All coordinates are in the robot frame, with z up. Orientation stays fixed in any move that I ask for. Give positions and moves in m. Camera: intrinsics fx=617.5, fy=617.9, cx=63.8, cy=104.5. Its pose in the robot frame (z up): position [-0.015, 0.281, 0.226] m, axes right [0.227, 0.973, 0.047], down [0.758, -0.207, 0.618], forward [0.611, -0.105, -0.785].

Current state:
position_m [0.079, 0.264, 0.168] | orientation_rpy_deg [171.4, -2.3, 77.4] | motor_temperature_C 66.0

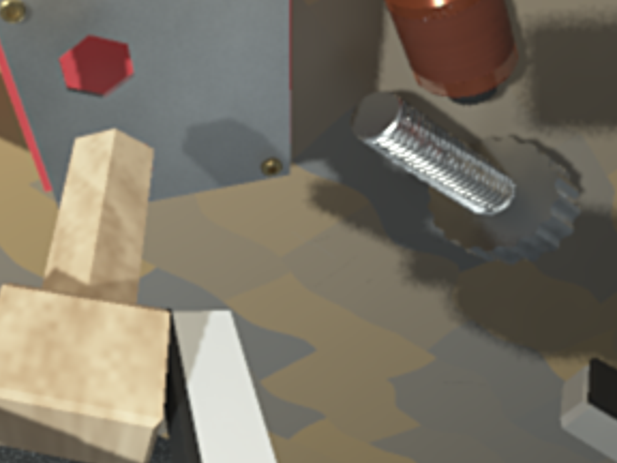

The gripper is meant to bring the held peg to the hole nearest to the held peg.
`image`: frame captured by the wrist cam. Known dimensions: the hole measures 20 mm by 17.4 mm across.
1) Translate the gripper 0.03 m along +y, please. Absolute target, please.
[0.079, 0.294, 0.168]
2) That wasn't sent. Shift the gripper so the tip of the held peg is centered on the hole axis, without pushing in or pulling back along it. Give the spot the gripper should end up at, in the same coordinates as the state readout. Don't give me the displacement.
[0.078, 0.264, 0.168]
